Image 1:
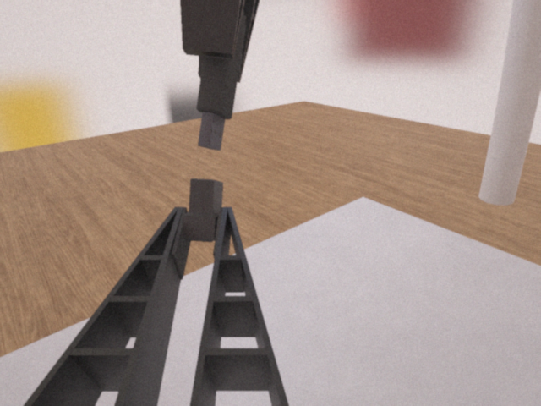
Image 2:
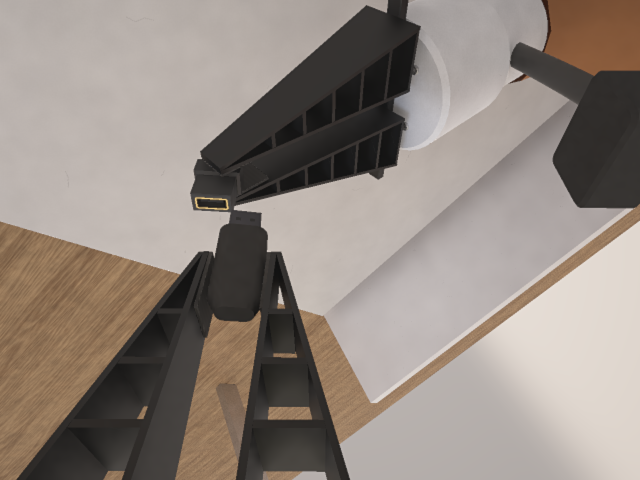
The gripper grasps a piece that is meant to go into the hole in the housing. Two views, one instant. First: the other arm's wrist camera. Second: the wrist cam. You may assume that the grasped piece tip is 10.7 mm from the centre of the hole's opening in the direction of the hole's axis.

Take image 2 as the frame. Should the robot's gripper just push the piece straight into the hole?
No. Tilt the piece's back end 2° left and 7° farther from the camera, pivoting on its tip. Turn it 6° counterclockwise, as seen from its back end. Move the piece 14.4 mm left and 8.1 mm farther from the camera. Then push it straight in.
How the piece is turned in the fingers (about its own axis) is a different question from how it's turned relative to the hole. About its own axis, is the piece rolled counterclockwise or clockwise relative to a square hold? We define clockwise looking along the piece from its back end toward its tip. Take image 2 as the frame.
Clockwise
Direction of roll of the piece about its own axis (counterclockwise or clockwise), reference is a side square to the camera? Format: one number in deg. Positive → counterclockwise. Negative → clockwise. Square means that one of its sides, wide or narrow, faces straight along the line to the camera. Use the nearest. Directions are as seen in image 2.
+2
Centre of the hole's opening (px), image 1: (207, 180)
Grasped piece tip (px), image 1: (209, 148)
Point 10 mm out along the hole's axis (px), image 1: (209, 155)
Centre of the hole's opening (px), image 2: (211, 203)
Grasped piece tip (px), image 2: (246, 215)
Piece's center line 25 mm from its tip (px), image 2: (241, 256)
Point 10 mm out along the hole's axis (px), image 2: (207, 219)
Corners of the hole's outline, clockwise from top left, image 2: (196, 198), (225, 200), (227, 208), (197, 207)
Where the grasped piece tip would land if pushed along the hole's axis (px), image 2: (249, 198)
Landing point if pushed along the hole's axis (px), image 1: (207, 178)
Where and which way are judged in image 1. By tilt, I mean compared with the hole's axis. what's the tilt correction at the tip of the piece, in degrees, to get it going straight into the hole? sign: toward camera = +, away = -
+5°
